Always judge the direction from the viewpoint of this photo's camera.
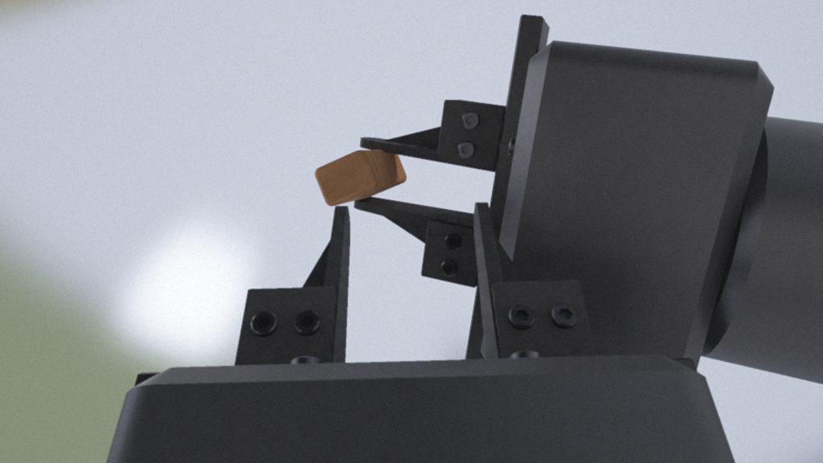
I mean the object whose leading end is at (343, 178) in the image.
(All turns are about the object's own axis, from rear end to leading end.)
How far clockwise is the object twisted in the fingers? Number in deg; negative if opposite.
-31.2
